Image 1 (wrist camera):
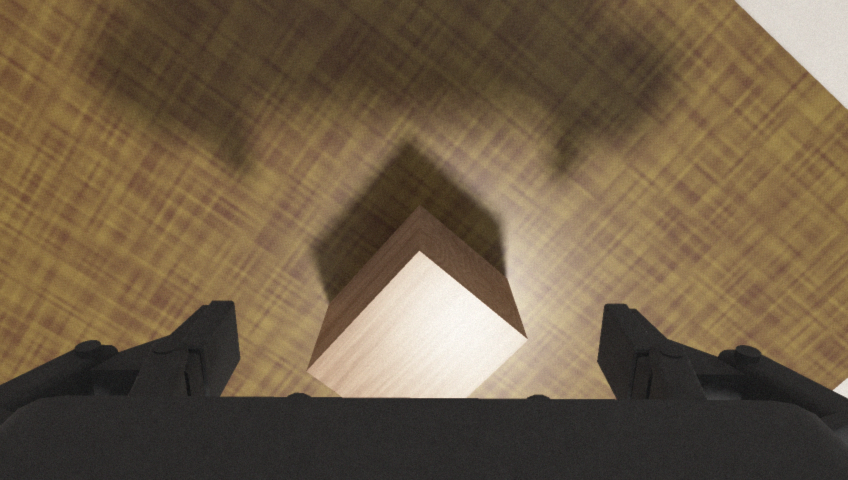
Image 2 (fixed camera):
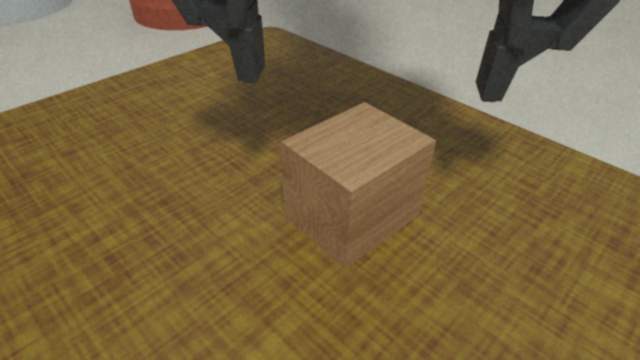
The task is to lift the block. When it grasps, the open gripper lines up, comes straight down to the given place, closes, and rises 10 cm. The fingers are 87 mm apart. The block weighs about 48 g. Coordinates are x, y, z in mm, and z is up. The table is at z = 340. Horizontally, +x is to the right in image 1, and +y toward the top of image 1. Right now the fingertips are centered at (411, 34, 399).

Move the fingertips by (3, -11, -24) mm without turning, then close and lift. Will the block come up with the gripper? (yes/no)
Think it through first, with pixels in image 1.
Open fingertips: (276, 323) and (581, 326)
Their height above the table: 35 mm
Way in: clear.
The fingers overlap it by 8 mm from their tips.
Width at the pads: 56 mm
Once gripped, the pads press on it about 10° from head-on.
Weight: about 48 g
Center of mass: (416, 320), 7 mm horizontally from the middle of where it's gripped
The pads can hold that.
Answer: yes
